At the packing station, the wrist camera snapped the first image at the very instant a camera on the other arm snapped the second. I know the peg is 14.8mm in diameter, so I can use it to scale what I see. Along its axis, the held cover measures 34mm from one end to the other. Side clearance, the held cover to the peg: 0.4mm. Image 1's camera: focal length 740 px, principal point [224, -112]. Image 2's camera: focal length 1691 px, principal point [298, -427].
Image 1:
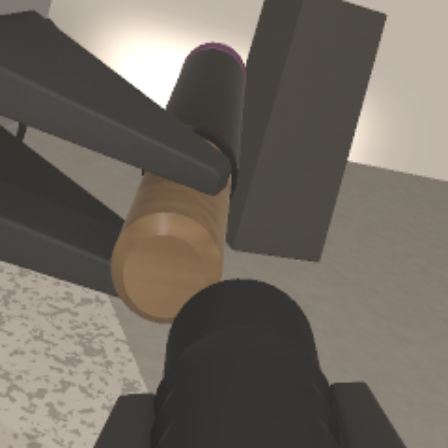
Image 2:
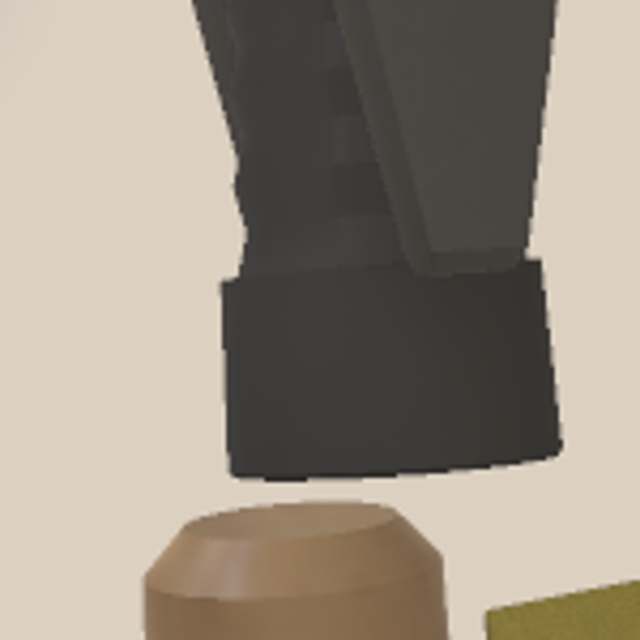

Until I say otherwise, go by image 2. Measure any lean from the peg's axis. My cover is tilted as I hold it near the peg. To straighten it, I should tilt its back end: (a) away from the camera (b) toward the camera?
b

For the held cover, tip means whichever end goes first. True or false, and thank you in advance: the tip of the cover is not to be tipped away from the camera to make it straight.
False

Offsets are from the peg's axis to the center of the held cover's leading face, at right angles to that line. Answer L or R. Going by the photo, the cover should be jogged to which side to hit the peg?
L

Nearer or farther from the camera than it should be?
farther

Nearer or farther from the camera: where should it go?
nearer
